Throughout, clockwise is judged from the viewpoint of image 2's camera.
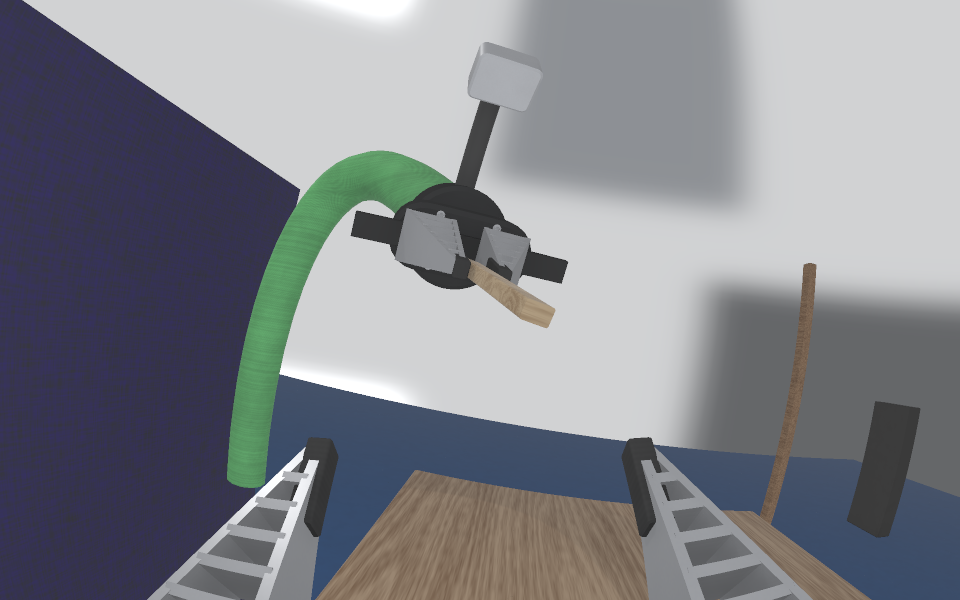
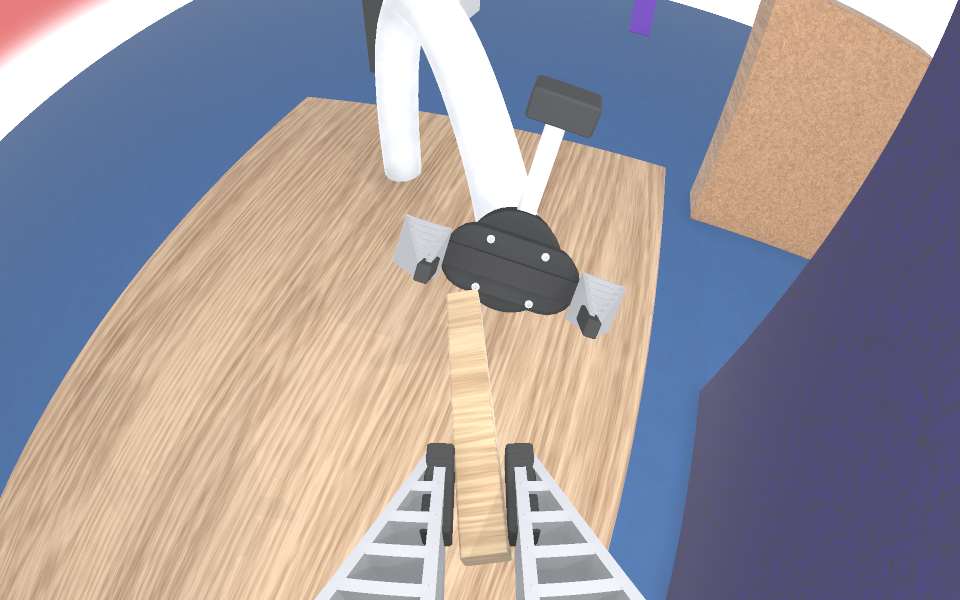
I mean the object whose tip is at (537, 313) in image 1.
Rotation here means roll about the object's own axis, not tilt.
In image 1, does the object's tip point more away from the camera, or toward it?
Toward
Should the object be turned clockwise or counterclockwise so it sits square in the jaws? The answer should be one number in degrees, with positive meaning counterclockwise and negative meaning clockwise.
-9
